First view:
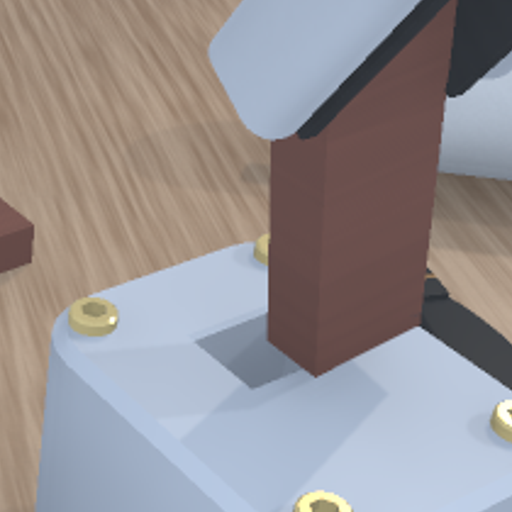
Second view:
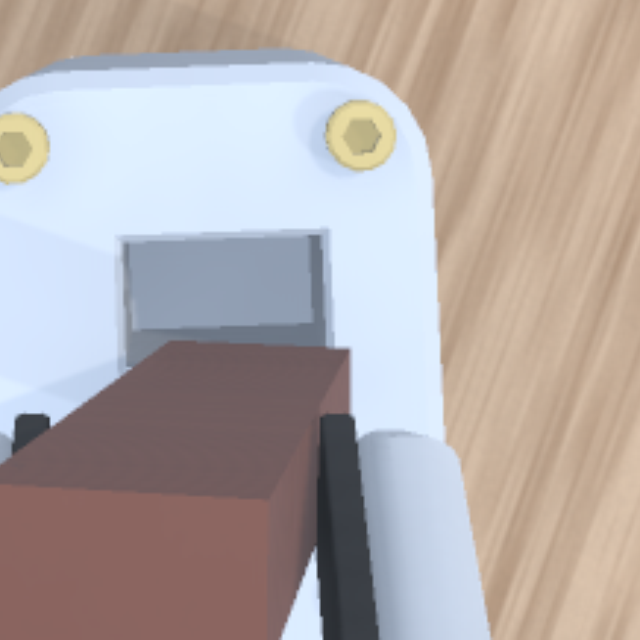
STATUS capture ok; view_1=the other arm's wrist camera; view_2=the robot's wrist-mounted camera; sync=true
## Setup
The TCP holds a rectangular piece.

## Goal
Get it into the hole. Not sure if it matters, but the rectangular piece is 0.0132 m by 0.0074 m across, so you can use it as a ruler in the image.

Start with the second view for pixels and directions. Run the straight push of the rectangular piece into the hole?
No. Swing the rectangular piece's tail end 9 deg to the right and 4 deg toward the bottom of the picture, pivoting on its tip. Turn it 3 deg anticlockwise, as seen from its tail end. Shift the rectangular piece 2 mm to the left and 6 mm toward the top of the picture. Then guide it straight in.

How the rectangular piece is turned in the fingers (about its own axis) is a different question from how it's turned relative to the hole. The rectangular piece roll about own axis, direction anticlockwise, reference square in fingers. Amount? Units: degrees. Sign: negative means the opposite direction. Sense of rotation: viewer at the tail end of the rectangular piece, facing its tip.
-1
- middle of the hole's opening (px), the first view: [278, 338]
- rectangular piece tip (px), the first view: [343, 332]
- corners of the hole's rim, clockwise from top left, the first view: [194, 336], [301, 296], [361, 340], [252, 384]
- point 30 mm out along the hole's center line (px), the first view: [339, 72]
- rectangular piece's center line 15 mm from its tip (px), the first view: [351, 206]
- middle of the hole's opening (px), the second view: [224, 302]
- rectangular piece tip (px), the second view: [258, 396]
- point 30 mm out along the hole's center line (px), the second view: [235, 387]
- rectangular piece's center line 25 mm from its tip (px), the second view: [209, 460]
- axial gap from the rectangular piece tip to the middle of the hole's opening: 4 mm
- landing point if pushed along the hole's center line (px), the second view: [256, 384]
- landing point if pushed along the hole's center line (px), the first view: [334, 363]

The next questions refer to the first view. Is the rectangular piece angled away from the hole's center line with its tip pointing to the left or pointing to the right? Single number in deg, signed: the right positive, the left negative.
9

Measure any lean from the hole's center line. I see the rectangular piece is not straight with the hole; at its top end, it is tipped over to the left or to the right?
It is tipped to the left.

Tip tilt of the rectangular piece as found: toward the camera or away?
As found, the tip is tilted 4° away from the camera.
